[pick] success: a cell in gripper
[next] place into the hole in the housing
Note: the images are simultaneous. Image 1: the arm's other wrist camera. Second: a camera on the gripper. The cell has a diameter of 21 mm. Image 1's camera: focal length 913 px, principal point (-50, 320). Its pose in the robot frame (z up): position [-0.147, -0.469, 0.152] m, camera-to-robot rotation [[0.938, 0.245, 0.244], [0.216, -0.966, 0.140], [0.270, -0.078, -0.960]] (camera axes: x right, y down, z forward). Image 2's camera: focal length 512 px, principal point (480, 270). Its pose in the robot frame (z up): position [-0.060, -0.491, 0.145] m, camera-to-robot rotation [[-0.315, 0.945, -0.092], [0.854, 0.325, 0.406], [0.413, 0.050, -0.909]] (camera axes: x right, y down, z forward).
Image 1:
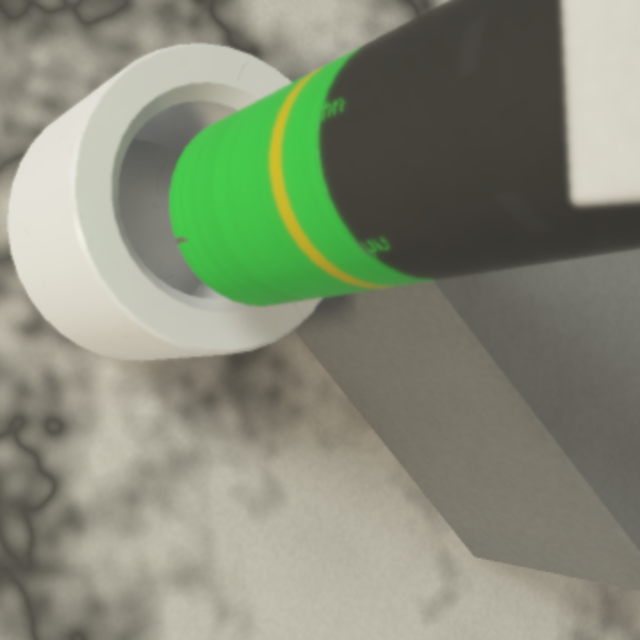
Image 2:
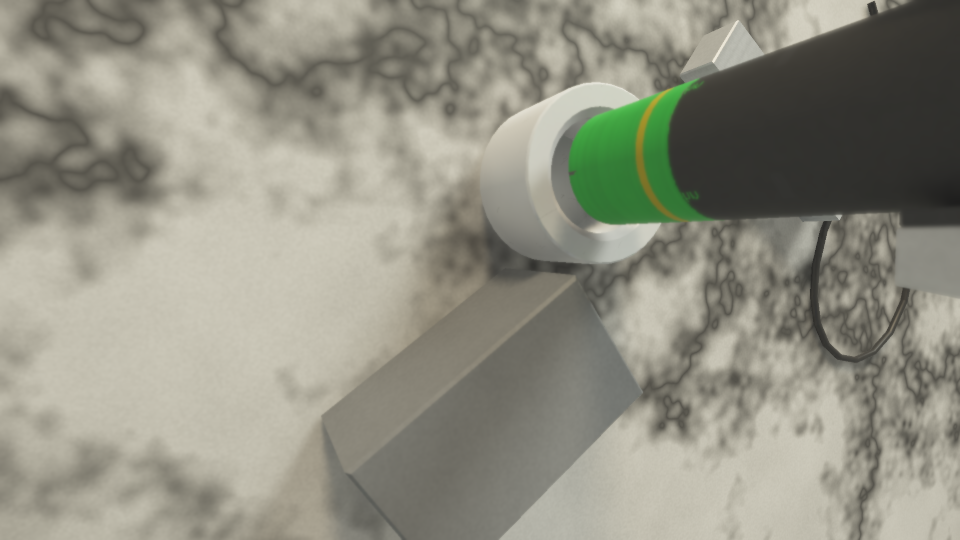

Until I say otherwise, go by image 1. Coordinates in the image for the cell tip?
(253, 210)

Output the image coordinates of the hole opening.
(217, 196)

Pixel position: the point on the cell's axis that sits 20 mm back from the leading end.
(388, 166)

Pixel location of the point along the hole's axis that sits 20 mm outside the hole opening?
(334, 152)

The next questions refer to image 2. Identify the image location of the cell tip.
(613, 169)

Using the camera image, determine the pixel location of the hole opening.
(605, 174)

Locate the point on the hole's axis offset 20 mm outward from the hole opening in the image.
(681, 159)

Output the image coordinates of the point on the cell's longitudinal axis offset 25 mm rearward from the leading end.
(726, 147)

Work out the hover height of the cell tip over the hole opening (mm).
6.4

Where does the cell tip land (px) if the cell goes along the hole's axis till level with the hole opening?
(592, 173)

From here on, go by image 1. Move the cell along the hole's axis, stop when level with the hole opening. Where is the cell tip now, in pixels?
(221, 221)

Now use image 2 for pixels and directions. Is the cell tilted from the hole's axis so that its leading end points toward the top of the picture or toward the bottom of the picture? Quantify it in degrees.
0°
